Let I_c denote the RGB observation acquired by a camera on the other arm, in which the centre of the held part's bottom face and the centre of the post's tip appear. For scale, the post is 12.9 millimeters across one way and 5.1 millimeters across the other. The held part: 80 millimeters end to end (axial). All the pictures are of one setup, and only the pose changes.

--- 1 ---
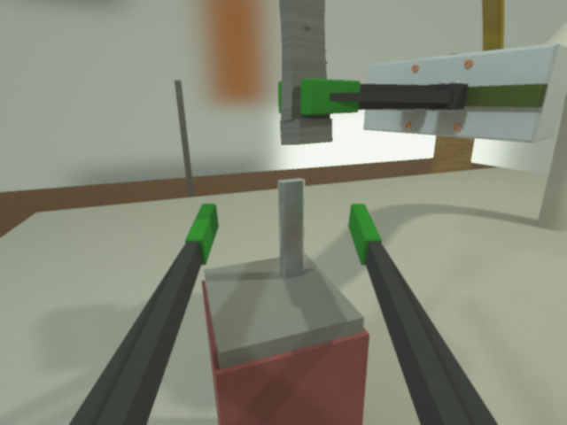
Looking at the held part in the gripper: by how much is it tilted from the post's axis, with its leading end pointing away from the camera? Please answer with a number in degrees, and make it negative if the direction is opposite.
-4
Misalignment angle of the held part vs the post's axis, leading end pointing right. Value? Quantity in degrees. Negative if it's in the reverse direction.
2
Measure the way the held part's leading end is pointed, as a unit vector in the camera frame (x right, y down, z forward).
[0.05, 0.97, 0.24]

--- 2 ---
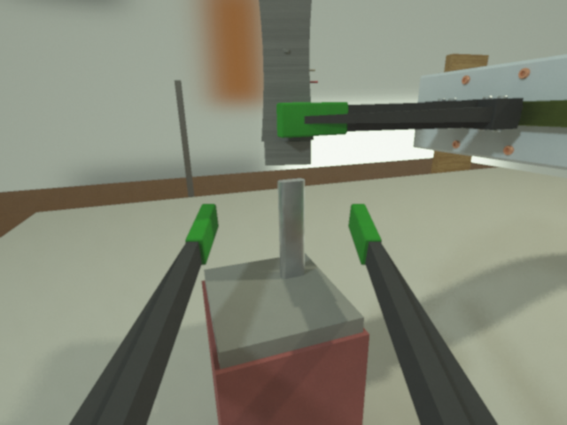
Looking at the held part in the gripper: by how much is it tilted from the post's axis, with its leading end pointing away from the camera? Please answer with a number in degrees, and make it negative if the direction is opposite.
0
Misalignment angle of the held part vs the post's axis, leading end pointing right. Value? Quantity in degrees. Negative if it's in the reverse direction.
0
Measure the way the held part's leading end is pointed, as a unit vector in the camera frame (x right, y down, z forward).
[0.02, 0.95, 0.31]
